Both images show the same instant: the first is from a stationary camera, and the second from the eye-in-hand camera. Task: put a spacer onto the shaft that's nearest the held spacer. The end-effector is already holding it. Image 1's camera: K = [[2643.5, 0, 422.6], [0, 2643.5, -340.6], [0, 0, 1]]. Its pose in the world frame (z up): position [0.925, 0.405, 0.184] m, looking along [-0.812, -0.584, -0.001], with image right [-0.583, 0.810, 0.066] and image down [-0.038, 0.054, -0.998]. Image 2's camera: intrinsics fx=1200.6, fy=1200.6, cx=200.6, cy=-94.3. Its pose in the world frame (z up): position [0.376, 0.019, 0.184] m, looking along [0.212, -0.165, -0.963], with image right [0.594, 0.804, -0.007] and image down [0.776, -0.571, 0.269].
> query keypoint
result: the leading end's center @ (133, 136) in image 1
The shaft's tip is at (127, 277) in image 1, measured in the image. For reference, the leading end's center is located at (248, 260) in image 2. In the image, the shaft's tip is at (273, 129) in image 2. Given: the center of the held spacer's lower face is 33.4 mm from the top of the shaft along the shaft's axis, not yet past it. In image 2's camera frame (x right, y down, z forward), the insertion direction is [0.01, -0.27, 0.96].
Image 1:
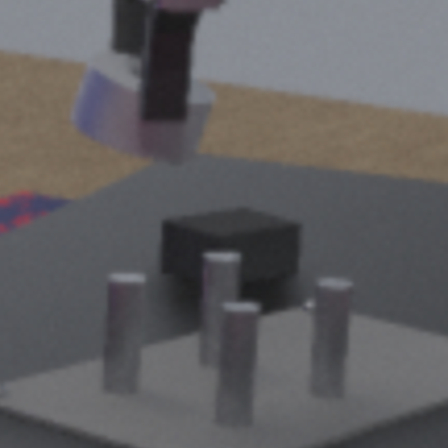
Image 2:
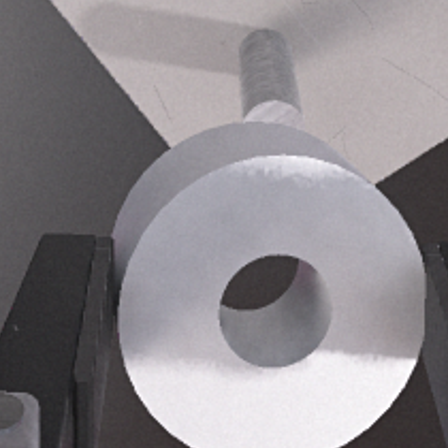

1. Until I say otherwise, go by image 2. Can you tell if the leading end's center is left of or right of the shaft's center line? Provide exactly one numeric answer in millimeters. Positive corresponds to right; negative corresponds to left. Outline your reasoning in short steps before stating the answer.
Leading end at (248, 260), shaft at (273, 129)
Gap along the axis ≈ 33.4 mm
Pushed straight on, it lands at (241, 129)
Its miss has a component of 32.4 px left
Scale that way ≈ 7.11 px/mm
Offset = 32.4 / 7.11 = 4.6 mm
=> -4.6

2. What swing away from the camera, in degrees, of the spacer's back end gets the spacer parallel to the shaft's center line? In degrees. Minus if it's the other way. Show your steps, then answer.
Leading end at (248, 260)
10 mm back along its center line: (265, 292)
If it were straight, that would be at (251, 312)
The difference has a component of 16.9 px toward the camera
At about 8.27 px/mm, that's 16.9 / 8.27 = 2.0 mm
Its back end leans asin(2.0 / 10) = 12° that way, so its leading end points away from the camera
=> 12

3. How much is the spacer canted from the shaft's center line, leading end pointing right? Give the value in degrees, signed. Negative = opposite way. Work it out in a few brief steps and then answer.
Leading end at (248, 260)
10 mm back along its center line: (265, 292)
If it were straight, that would be at (251, 312)
The difference has a component of 15.9 px right
At about 9.45 px/mm, that's 15.9 / 9.45 = 1.7 mm
Its back end leans asin(1.7 / 10) = 10° that way, so its leading end points left
=> -10

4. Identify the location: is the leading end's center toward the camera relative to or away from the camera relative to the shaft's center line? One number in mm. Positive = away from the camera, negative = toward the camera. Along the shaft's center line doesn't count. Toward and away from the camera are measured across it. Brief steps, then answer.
Image 2: leading end at (248, 260), shaft at (273, 129)
Image 1: leading end at (133, 136), shaft at (127, 277)
Let g be the gap along the axis, d the offset away from image 2's camera, and s the offset to the right in image 2
s ≈ -4.6 mm
In image 2 it looks 14.2 mm out along the axis: 0.44 g + 0.9 d + 0.03 s = 14.2
In image 1 it looks 33.5 mm out along the axis: 0.97 g - 0.07 d - 0.22 s = 33.5
Solving: g = 33.5 mm, d = -0.4 mm
=> -0.4
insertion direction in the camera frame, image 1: [-0.07, 1.00, 0.00]
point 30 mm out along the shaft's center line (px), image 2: (287, 244)
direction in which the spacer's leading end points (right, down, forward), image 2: [-0.14, -0.05, 0.99]
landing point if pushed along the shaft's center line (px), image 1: (124, 273)
